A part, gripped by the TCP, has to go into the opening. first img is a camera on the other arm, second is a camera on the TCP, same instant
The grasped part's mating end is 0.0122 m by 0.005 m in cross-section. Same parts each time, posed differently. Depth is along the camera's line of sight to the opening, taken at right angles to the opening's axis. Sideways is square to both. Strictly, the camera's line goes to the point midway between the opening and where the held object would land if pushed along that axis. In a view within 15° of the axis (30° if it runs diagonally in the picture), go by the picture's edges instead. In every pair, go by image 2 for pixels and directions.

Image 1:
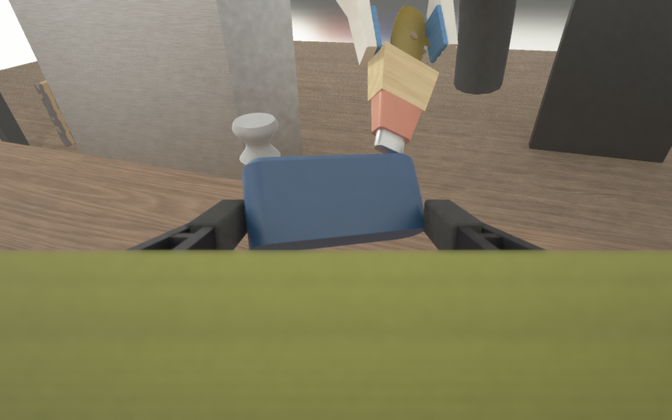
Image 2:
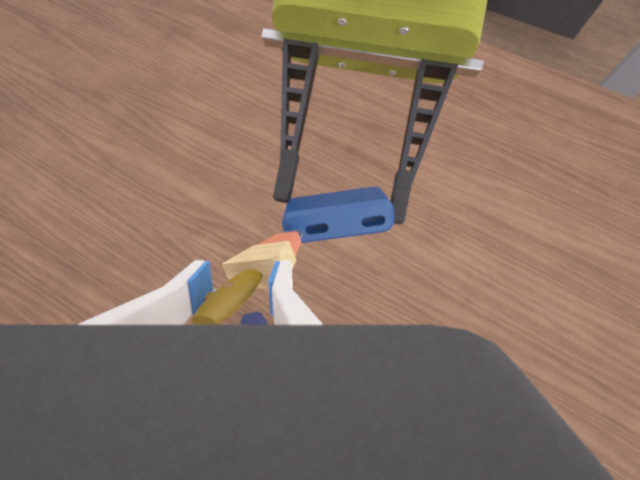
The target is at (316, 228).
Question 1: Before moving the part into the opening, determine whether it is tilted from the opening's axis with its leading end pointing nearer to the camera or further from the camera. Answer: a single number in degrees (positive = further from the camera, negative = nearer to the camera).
-5
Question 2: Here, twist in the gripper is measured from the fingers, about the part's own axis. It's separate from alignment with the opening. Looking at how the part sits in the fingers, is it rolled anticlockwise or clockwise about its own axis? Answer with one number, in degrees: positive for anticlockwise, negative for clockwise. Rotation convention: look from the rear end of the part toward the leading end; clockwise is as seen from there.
18
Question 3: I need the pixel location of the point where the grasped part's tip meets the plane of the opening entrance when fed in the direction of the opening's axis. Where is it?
(293, 230)
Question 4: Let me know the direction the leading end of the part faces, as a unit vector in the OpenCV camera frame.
[0.36, -0.44, 0.83]

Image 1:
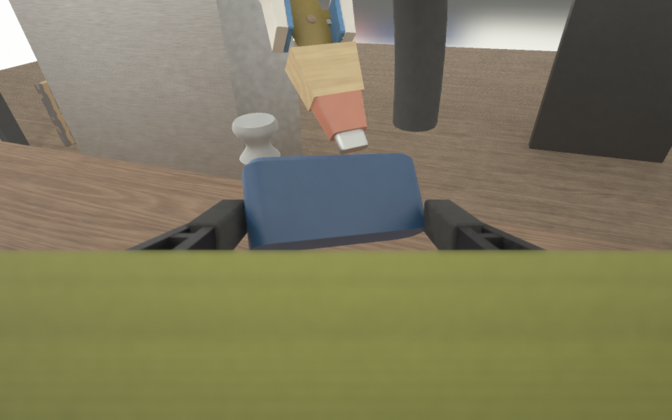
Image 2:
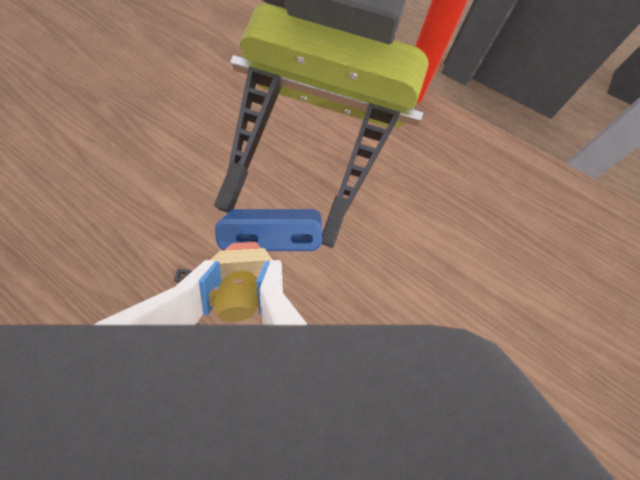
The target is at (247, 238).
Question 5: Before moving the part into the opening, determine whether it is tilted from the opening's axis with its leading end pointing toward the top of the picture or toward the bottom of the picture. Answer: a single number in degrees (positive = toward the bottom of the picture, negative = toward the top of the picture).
1
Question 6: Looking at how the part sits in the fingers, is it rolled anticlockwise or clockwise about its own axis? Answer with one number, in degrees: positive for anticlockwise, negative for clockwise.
0
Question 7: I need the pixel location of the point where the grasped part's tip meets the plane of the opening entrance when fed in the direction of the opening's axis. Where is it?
(247, 241)
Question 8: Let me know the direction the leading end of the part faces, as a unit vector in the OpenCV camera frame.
[-0.18, -0.30, 0.94]

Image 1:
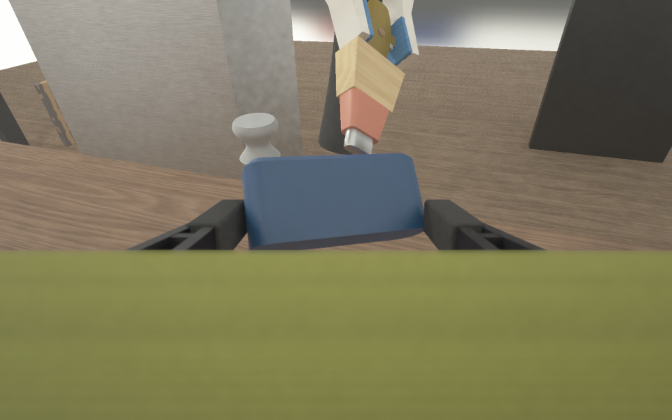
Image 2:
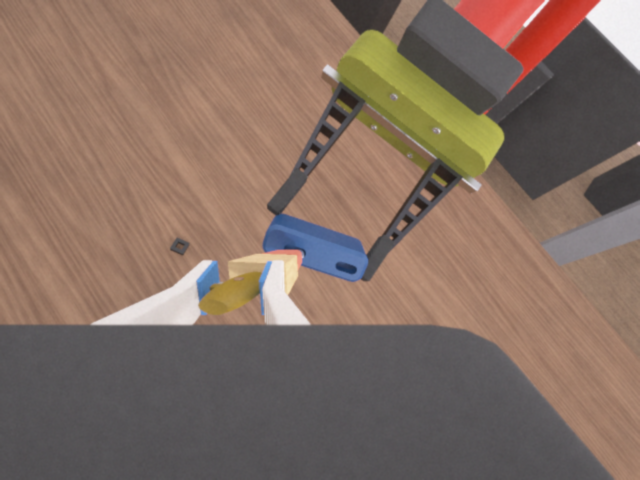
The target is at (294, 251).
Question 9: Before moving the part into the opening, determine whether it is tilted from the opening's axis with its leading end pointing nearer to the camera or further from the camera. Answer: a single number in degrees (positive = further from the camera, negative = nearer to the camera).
2
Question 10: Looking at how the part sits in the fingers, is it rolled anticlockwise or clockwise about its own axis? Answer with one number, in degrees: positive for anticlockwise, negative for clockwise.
3
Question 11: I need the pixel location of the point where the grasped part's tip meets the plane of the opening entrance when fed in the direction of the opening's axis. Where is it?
(294, 250)
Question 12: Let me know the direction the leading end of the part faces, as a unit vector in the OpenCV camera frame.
[0.30, -0.20, 0.93]

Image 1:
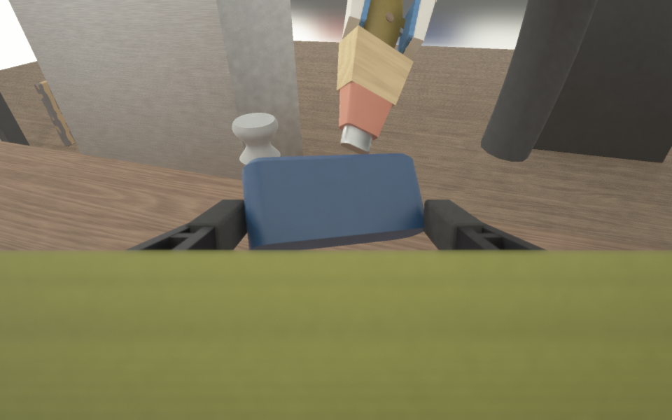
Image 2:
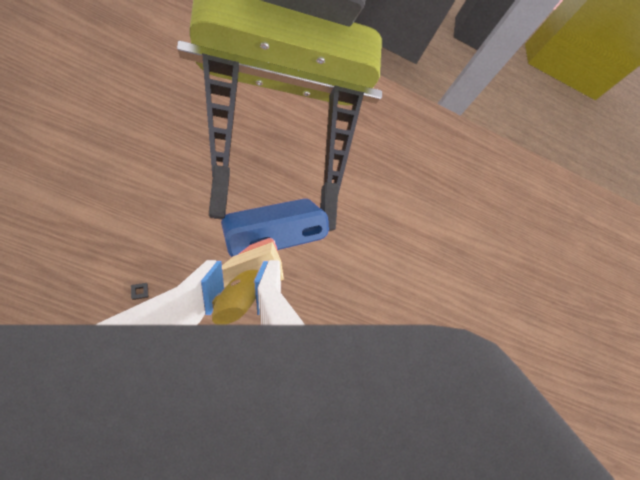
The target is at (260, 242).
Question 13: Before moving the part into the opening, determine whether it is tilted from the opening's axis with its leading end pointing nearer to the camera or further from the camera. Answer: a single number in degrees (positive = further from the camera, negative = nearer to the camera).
13
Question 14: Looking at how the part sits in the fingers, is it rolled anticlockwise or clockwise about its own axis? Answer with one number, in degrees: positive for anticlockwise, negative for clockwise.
21
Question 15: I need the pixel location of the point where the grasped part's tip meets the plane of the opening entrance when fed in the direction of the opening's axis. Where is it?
(262, 240)
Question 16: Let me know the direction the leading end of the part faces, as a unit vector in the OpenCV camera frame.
[0.00, -0.32, 0.95]

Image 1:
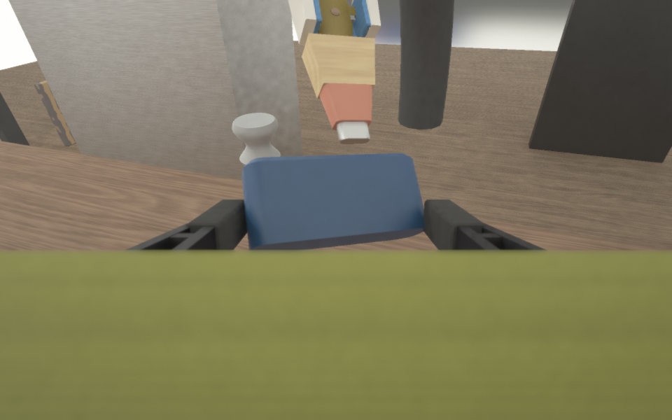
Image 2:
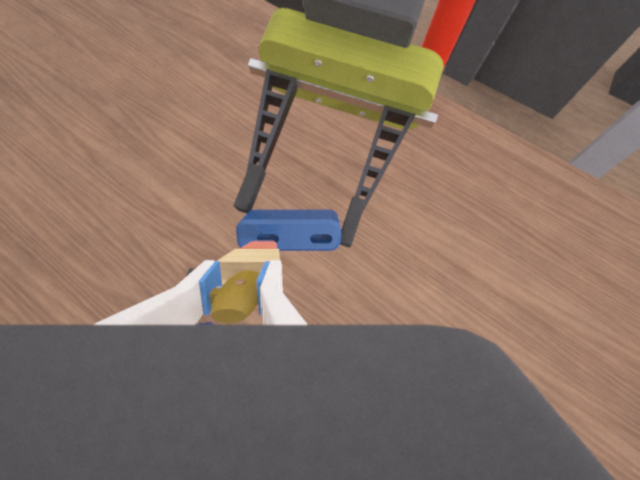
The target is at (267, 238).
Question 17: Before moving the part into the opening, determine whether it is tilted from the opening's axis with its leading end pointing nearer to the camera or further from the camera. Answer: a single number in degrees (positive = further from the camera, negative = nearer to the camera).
0
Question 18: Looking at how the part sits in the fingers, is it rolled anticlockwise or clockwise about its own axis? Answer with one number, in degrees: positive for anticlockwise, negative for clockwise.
0
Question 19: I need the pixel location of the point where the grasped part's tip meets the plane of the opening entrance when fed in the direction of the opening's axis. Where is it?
(267, 238)
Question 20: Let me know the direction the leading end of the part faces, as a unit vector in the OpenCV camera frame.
[0.00, -0.32, 0.95]

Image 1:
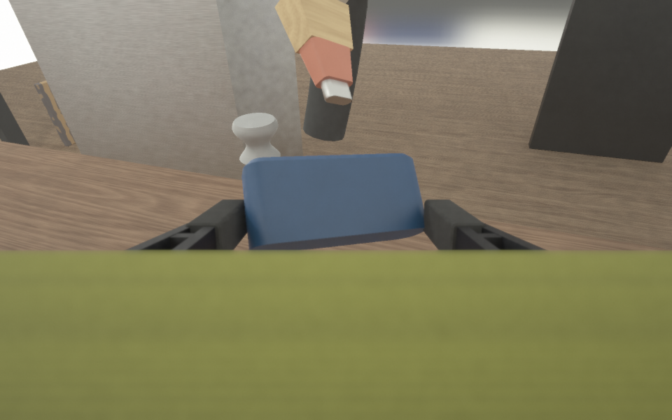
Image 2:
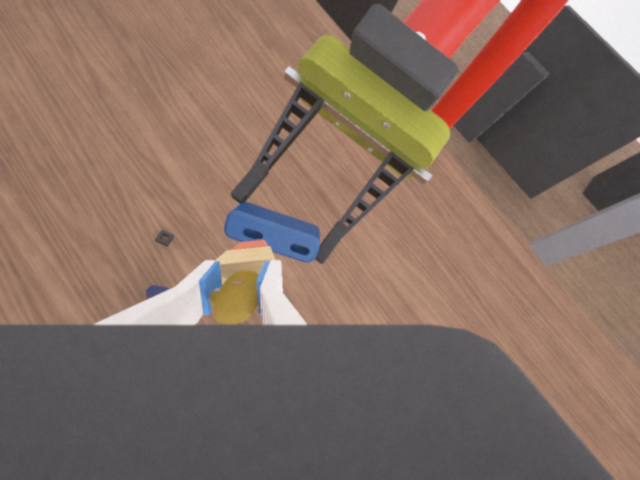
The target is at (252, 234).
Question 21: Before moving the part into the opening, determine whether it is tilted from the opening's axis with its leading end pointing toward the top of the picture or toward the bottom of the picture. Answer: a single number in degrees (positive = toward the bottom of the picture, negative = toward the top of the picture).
-1
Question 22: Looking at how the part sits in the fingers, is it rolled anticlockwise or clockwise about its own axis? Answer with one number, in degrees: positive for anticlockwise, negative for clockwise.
4
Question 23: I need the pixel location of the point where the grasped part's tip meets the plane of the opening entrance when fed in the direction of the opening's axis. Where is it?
(262, 231)
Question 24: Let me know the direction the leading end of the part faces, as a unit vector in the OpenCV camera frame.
[-0.10, -0.33, 0.94]
